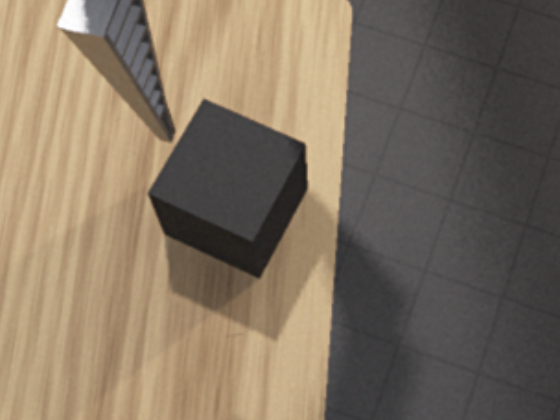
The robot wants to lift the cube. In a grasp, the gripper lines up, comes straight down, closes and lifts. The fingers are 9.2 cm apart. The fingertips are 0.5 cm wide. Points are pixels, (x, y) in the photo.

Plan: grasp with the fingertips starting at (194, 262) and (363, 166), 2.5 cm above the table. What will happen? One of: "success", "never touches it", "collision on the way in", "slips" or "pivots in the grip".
slips
